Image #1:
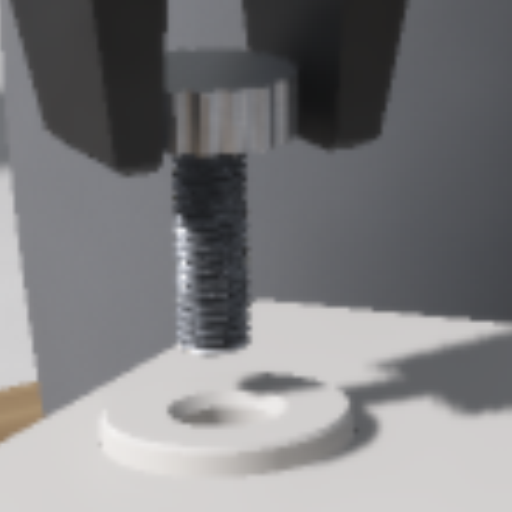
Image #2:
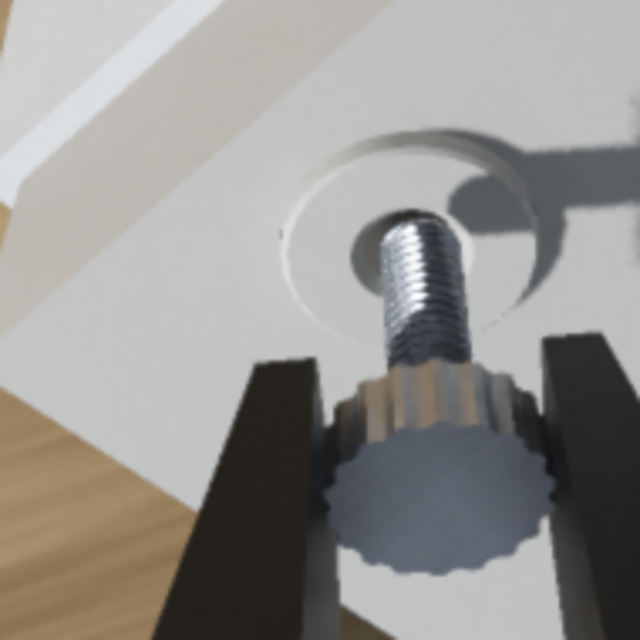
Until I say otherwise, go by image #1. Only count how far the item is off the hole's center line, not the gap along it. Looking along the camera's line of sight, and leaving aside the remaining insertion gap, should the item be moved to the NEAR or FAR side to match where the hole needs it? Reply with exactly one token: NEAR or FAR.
NEAR
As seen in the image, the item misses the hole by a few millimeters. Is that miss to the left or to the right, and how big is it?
To the left, 0.8 mm
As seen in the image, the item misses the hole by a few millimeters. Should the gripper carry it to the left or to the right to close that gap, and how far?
To the right, 0.8 mm
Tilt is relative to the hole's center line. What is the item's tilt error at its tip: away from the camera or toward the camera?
The tip is off by 3° away from the camera.
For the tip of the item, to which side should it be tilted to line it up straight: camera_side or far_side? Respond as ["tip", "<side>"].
["tip", "camera_side"]
